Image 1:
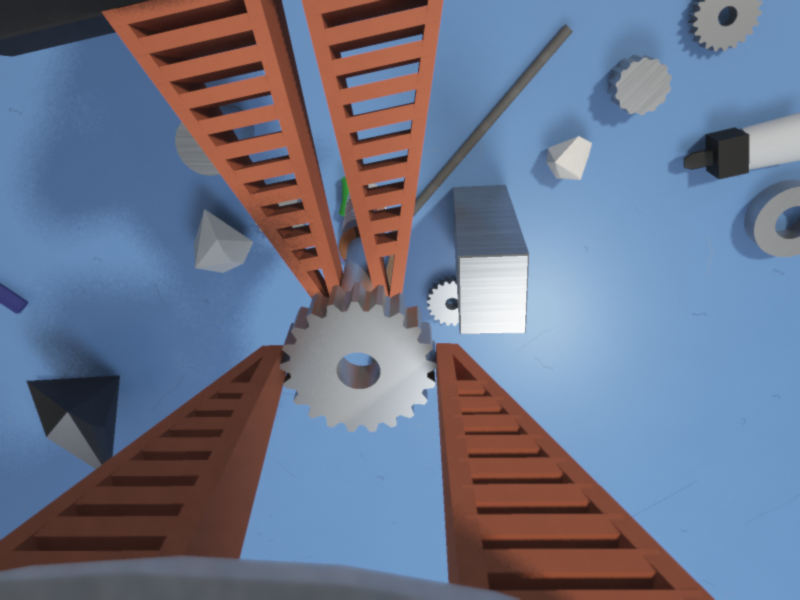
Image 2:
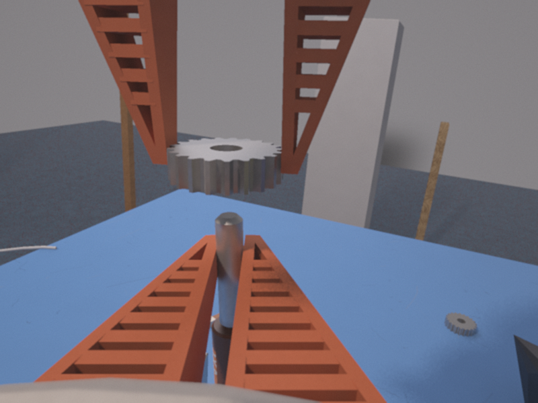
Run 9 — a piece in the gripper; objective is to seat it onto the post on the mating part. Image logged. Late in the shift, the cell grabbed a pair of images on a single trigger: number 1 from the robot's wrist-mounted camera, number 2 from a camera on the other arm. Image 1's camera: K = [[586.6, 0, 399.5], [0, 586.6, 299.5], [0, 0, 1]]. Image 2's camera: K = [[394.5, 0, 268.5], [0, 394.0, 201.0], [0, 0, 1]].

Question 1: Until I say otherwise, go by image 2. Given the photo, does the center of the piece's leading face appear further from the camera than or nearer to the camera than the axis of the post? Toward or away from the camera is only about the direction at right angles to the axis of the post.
Further
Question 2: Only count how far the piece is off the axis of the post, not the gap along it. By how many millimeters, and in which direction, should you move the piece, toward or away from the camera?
4 mm toward the camera
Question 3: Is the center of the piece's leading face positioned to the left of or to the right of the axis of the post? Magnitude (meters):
0.000 m
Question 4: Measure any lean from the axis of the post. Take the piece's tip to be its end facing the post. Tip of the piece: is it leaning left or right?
Left.
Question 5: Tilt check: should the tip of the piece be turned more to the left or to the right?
right
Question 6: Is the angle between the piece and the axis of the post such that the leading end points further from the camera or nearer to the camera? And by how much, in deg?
Further, 1°
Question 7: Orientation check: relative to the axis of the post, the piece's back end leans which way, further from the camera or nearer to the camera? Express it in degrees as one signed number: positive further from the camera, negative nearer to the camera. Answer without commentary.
-1
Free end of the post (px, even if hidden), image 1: x=355, y=309
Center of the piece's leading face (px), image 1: x=361, y=348
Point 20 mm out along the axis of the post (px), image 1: x=348, y=370
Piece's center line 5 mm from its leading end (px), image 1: x=359, y=364
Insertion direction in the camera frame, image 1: [-0.02, -0.46, 0.89]
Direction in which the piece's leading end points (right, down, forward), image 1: [0.01, -0.46, 0.89]
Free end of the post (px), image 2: x=228, y=215
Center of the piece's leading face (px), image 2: x=226, y=178
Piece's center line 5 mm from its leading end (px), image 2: x=226, y=157
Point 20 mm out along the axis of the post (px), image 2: x=225, y=127
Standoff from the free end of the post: 0.008 m
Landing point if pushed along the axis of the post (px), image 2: x=227, y=209
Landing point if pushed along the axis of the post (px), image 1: x=363, y=326
